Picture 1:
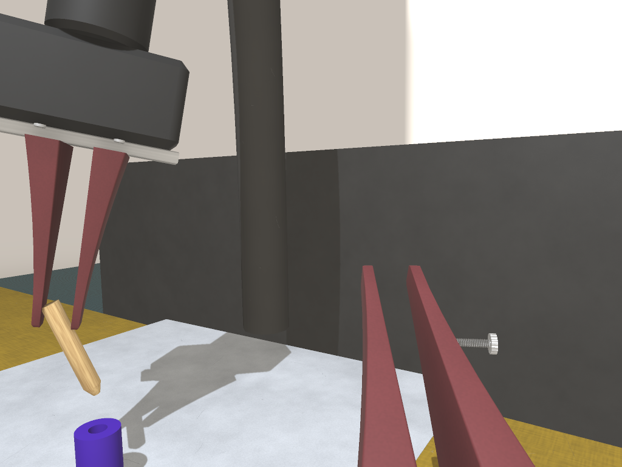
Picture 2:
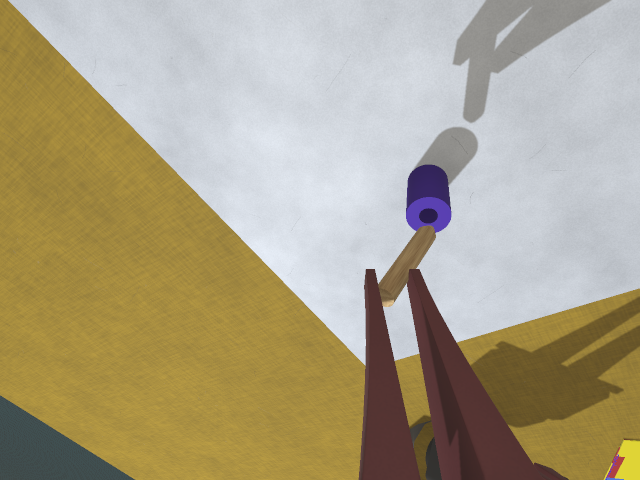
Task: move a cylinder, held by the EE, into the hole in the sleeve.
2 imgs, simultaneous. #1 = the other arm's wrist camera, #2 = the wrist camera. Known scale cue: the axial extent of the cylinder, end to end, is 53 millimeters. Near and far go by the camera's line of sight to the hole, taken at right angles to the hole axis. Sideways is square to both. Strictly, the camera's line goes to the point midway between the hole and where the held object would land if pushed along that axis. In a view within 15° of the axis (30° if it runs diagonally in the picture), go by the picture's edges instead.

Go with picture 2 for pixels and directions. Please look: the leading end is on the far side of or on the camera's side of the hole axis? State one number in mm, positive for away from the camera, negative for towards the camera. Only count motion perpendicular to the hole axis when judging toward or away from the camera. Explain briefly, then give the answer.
Picture 2: leading end at (430, 228), hole at (428, 216)
Picture 1: leading end at (96, 393), hole at (97, 428)
Let g be the gap along the axis, d the offset away from picture 2's camera, and s the offset to the right in picture 2
s ≈ 0.8 mm
In picture 2 it looks 6.0 mm out along the axis: 0.56 g + 0.83 d = 6.0
In picture 1 it looks 17.3 mm out along the axis: 0.9 g - 0.44 d + 0.02 s = 17.3
Solving: g = 17.1 mm, d = -4.3 mm
Final answer: -4.3

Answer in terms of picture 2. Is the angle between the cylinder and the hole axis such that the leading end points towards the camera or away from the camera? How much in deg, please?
away, 4°
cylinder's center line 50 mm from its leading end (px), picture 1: (52, 309)
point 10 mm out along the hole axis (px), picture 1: (96, 410)
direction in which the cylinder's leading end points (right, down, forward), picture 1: [0.35, 0.91, 0.20]
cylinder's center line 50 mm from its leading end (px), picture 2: (386, 292)
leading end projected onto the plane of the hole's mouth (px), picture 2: (429, 208)
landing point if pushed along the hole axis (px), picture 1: (98, 424)

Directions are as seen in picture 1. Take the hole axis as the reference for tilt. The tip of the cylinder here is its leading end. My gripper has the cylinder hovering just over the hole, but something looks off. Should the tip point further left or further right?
Further left.

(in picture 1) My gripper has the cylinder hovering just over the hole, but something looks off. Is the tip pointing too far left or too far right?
Too far right.
